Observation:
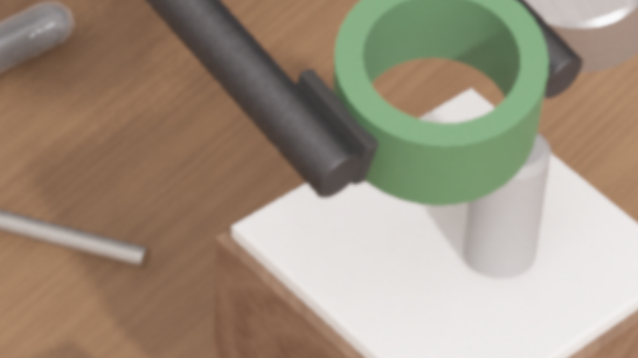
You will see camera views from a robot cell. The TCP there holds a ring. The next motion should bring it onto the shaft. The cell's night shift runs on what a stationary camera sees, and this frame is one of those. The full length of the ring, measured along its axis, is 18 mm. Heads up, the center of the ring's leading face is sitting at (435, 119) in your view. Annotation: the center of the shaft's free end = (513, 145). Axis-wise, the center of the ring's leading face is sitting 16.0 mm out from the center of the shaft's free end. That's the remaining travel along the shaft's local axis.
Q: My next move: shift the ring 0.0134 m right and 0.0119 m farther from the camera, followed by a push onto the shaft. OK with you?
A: Not yet. Tilt the ring's rear end 11 deg farther from the camera, pivoting on its leading end. Then make that move, and push it straight on.
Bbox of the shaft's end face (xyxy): [482, 124, 543, 168]
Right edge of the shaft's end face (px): (543, 149)
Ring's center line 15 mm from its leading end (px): (441, 67)
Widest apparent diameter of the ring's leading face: 206 px
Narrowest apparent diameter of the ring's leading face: 168 px
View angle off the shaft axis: 45 deg
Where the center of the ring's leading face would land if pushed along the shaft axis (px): (428, 187)
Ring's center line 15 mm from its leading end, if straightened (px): (441, 53)
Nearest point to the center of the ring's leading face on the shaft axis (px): (522, 79)
